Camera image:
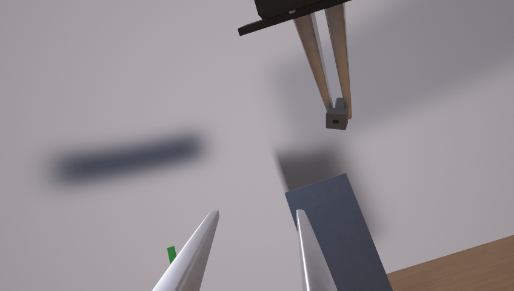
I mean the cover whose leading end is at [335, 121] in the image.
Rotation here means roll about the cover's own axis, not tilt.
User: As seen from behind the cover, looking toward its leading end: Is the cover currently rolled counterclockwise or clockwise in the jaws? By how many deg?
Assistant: counterclockwise, 12°
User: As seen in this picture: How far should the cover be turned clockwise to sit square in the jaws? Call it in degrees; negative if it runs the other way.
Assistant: -12
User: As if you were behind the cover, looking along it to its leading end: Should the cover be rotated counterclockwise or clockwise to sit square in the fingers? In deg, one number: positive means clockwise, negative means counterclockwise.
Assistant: +12
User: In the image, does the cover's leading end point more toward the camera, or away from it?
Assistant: toward
